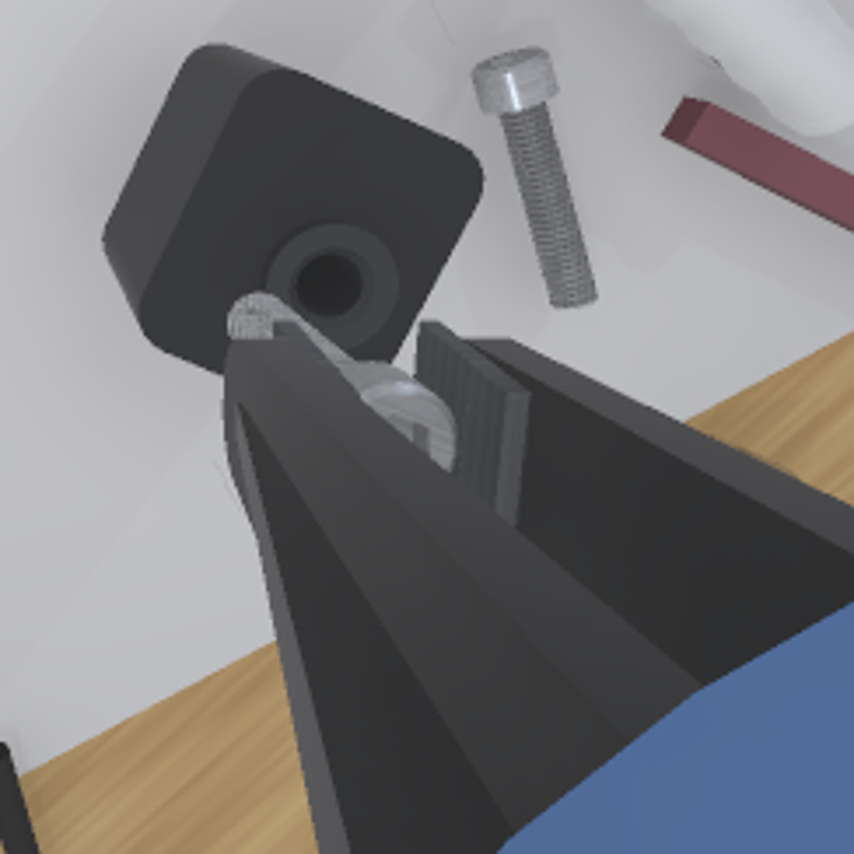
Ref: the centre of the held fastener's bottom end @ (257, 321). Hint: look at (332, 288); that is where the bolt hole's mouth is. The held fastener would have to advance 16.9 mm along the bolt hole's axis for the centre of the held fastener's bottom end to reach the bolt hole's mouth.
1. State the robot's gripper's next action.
Tilt the held fastener's rear end 2° to the left and 2° toward the bottom of the picture, pivoting on its leading end. Move the held fastener 15 mm to the right. Then push it straight in.
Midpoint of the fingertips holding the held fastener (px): (350, 388)
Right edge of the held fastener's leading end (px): (286, 321)
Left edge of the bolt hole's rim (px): (299, 288)
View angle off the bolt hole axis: 23°
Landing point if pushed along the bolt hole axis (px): (228, 285)
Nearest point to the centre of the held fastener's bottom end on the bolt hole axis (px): (371, 324)
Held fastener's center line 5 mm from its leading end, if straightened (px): (266, 333)
